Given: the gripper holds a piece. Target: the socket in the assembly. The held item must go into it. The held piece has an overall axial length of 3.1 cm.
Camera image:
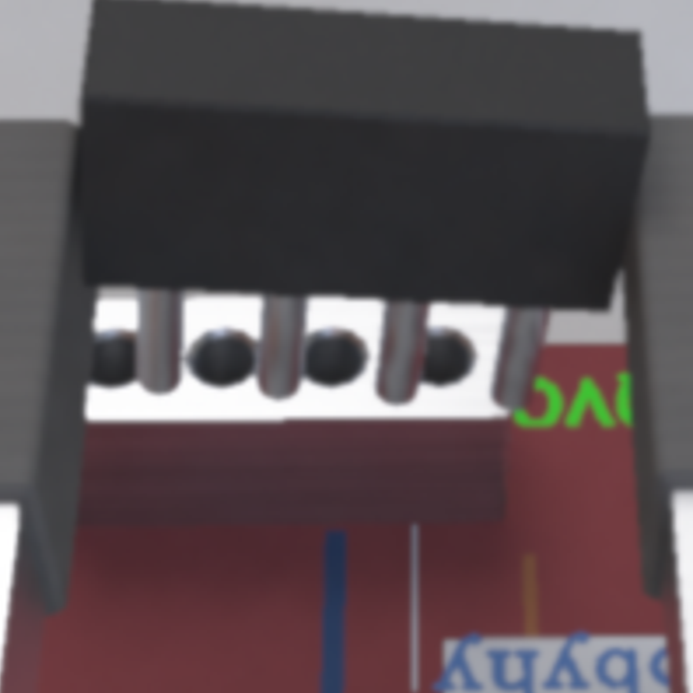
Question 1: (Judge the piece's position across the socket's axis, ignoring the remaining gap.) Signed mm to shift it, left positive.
4 mm
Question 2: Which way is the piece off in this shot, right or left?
It's off to the right.
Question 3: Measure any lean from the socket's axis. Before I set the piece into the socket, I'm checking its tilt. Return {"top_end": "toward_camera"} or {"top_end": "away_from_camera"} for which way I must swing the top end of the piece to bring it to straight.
{"top_end": "toward_camera"}
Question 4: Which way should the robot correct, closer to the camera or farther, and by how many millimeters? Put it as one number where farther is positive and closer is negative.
+10 mm
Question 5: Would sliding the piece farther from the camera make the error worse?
No
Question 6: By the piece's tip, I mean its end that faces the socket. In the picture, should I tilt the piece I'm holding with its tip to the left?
No
